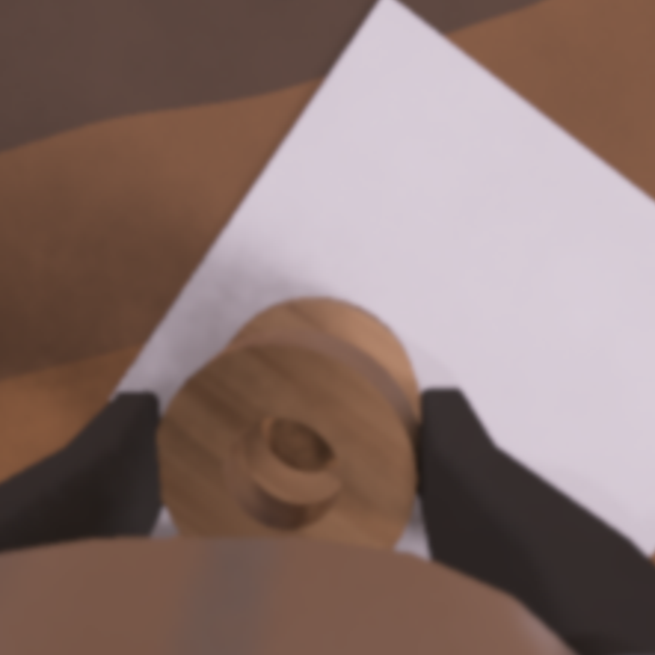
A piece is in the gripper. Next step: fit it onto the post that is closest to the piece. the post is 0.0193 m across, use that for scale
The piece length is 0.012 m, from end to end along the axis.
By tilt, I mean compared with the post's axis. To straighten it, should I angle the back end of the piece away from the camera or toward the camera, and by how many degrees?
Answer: Toward the camera, 6 degrees

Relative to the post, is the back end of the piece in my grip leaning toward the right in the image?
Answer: No

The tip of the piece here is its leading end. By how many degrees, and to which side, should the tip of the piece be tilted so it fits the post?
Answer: 9° to the left

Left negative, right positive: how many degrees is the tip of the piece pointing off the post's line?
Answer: 9°

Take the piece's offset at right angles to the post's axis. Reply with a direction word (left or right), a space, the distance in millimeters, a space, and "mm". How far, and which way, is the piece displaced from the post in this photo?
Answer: left 2 mm

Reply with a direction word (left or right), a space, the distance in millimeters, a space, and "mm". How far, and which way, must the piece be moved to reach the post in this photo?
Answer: right 2 mm

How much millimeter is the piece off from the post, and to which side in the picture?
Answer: 2 mm to the left
